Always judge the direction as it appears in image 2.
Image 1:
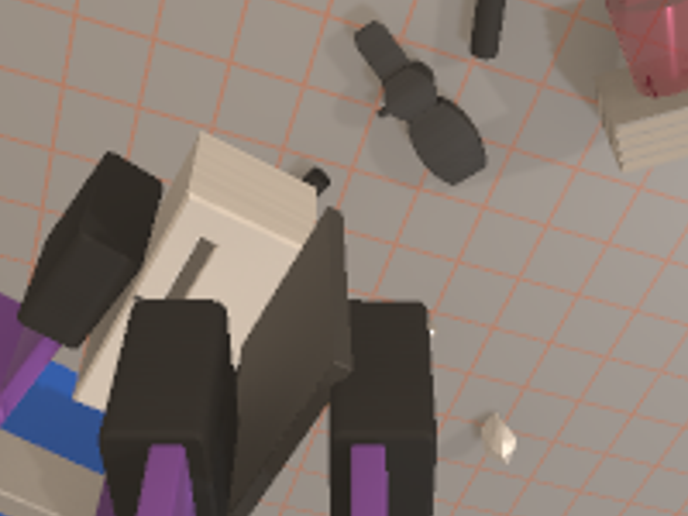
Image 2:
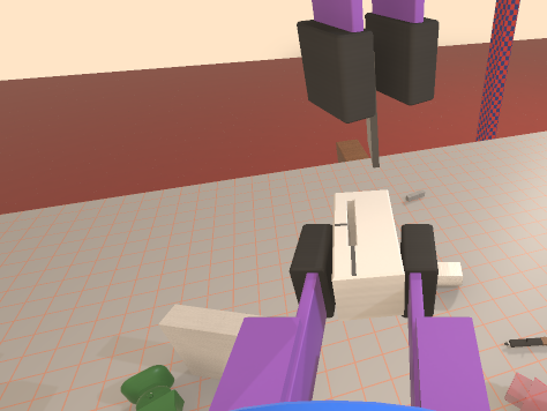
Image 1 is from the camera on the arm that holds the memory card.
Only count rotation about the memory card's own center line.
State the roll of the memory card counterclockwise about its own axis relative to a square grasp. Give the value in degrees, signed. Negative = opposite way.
-29.8
